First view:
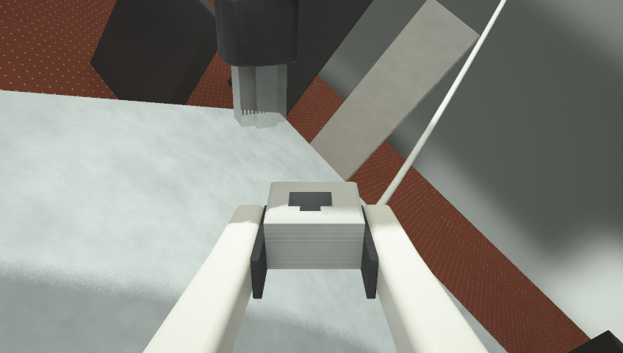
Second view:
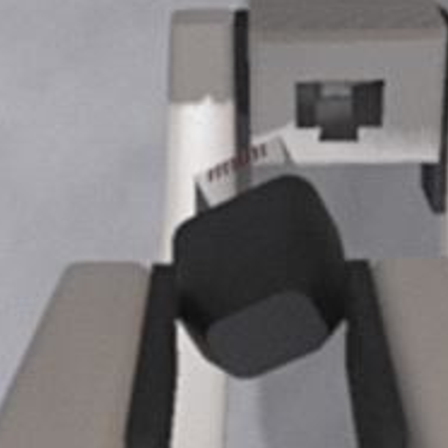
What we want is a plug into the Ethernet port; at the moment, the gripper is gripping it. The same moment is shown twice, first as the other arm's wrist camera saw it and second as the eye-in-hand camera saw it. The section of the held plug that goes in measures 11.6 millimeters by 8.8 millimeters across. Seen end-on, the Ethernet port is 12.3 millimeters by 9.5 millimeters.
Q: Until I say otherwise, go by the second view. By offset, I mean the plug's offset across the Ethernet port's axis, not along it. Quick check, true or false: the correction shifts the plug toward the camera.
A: False
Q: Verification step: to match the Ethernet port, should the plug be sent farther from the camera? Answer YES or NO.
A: YES
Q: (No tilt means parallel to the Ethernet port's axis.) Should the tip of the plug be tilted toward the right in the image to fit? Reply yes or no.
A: yes
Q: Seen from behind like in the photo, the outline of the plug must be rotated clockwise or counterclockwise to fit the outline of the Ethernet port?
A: clockwise
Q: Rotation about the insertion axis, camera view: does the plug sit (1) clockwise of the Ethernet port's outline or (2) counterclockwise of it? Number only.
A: 2
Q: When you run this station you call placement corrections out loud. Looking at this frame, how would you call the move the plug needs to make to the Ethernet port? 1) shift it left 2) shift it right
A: 2
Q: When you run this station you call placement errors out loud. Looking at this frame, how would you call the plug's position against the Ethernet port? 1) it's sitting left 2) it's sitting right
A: 1
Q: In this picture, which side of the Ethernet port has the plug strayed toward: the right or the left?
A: It has strayed toward the left.
